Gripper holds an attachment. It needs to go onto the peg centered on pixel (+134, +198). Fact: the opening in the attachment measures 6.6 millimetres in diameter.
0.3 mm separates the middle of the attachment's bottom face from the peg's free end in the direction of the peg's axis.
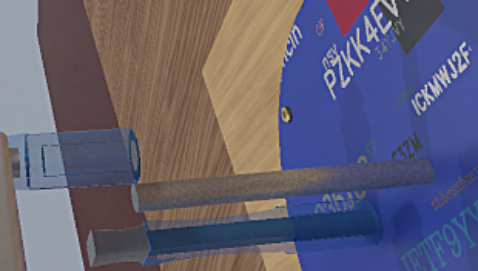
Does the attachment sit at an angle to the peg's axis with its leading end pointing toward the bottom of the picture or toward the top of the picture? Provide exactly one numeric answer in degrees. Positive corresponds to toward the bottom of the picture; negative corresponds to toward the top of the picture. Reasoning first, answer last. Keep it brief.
Leading end at (134, 155)
20 mm back along its center line: (45, 160)
If it were straight, that would be at (46, 163)
The difference has a component of 2.3 px toward the top of the picture
At about 4.71 px/mm, that's 2.3 / 4.71 = 0.5 mm
Its rear end leans asin(0.5 / 20) = 1° that way, so its leading end points toward the bottom of the picture
Answer: +1
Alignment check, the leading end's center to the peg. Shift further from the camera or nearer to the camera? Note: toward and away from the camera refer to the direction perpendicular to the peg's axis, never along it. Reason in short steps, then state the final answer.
Leading end at (134, 155), peg at (134, 198)
Gap along the axis ≈ 0.3 mm
Pushed straight on, it lands at (135, 155)
Its miss has a component of 7.1 px nearer to the camera
Scale that way ≈ 1.0 px/mm
Offset = 7.1 / 1.0 = 7.1 mm
Answer: further
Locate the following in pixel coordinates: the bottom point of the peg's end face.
(136, 212)
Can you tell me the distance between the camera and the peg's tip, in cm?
18.0 cm
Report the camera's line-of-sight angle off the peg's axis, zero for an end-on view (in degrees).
77 degrees
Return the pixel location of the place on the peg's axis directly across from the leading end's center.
(133, 198)
